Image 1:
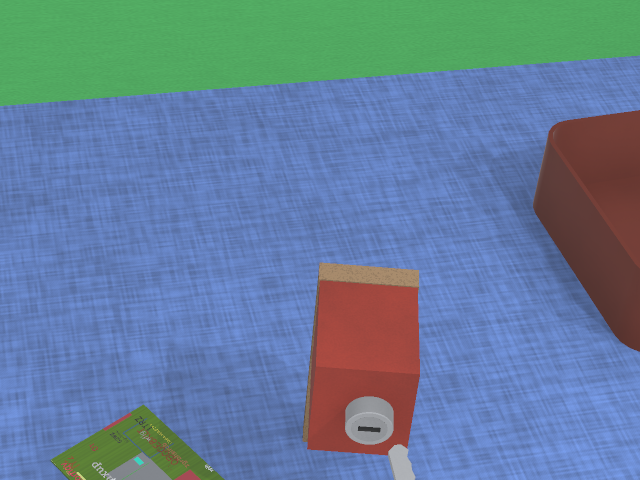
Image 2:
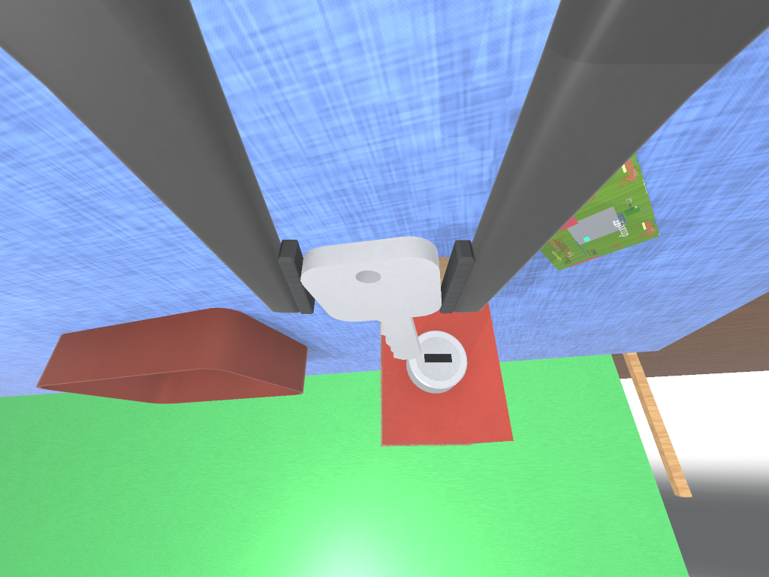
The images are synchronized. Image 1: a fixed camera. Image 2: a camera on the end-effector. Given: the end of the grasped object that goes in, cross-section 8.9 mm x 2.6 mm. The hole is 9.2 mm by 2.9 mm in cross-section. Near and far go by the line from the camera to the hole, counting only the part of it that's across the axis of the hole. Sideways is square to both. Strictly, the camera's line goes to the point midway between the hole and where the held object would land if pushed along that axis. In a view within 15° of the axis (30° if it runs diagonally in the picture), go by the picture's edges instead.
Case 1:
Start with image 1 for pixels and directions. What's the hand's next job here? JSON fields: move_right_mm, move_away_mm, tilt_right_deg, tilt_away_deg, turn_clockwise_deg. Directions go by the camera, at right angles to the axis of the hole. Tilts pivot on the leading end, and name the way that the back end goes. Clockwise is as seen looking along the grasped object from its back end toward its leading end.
{"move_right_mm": -11.3, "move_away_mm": 0.4, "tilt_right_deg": -12, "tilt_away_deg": -2, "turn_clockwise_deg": 0}

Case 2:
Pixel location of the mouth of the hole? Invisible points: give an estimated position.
(369, 429)

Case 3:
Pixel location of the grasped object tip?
(397, 446)

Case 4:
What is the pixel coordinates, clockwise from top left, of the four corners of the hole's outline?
(358, 426), (380, 427), (380, 432), (357, 430)

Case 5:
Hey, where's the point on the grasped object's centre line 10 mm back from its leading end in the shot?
(402, 466)

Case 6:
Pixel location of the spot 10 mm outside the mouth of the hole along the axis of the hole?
(369, 448)

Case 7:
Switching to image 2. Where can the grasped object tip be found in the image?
(407, 355)

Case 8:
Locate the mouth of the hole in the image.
(438, 358)

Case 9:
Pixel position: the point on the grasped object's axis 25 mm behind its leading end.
(394, 326)

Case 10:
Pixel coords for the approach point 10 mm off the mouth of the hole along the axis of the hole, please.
(443, 349)

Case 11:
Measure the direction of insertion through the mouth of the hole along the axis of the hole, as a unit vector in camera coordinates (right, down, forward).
[-0.02, 0.46, 0.89]

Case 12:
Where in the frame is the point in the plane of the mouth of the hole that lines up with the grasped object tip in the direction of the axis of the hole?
(404, 363)

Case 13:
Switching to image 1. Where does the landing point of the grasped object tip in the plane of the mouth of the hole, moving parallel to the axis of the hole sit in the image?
(397, 428)
